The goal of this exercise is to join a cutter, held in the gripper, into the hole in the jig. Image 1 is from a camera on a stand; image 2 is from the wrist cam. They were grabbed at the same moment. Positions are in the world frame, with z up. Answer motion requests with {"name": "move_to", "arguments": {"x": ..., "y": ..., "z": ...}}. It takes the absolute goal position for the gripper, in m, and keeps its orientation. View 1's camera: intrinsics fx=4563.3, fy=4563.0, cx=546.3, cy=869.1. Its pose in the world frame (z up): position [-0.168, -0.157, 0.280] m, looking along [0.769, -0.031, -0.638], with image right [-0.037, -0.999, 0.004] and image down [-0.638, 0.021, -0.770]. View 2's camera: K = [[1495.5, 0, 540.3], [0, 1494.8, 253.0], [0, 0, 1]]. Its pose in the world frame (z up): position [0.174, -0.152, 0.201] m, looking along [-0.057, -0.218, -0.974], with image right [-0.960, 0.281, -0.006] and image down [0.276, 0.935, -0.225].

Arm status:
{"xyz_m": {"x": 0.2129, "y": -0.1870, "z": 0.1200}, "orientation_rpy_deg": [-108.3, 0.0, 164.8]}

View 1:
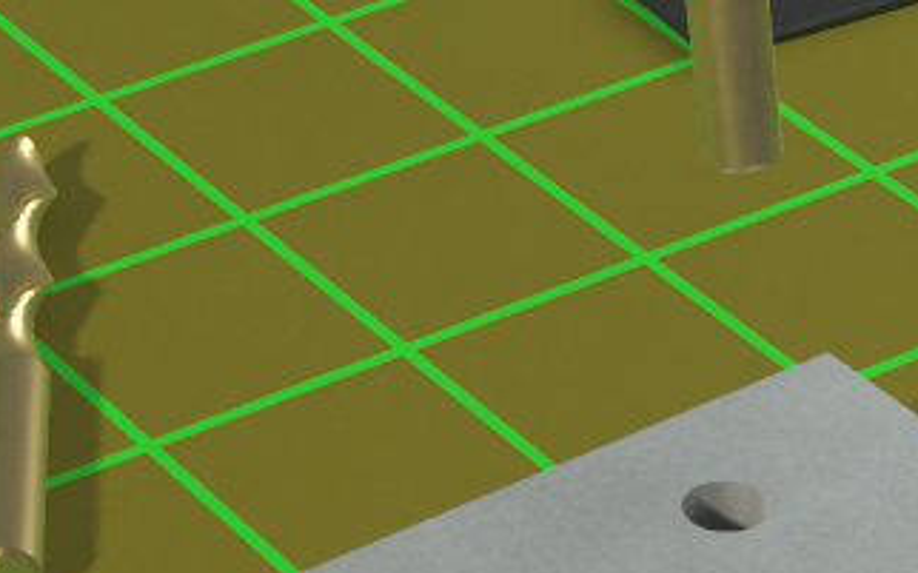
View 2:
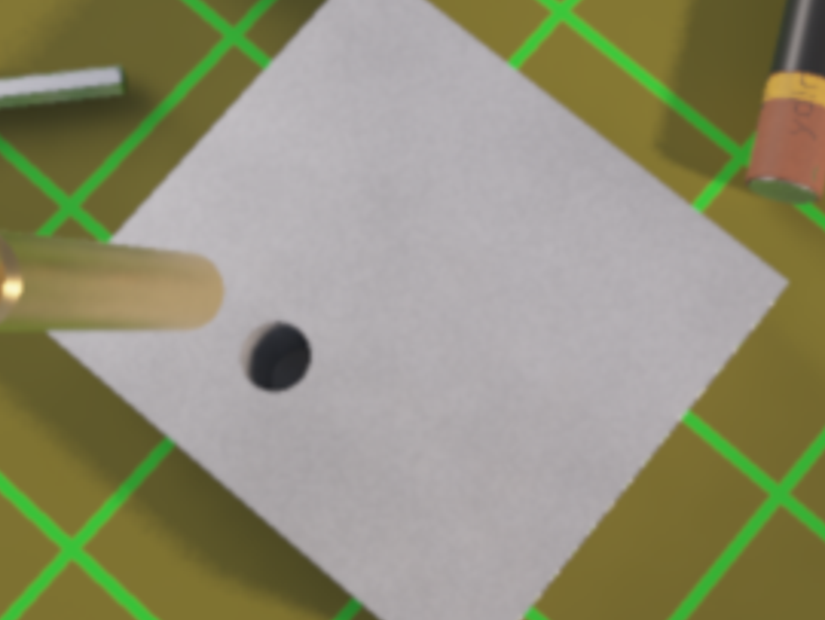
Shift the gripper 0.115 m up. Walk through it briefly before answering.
Now at {"x": 0.2129, "y": -0.1870, "z": 0.1200}
Move by {"x": 0.0000, "y": 0.0000, "z": 0.1150}
x: 0.2129 + 0.0000 = 0.2129
y: -0.1870 + 0.0000 = -0.1870
z: 0.1200 + 0.1150 = 0.2350
=> {"name": "move_to", "arguments": {"x": 0.2129, "y": -0.1870, "z": 0.2350}}
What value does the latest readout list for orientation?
[-108.3, 0.0, 164.8]
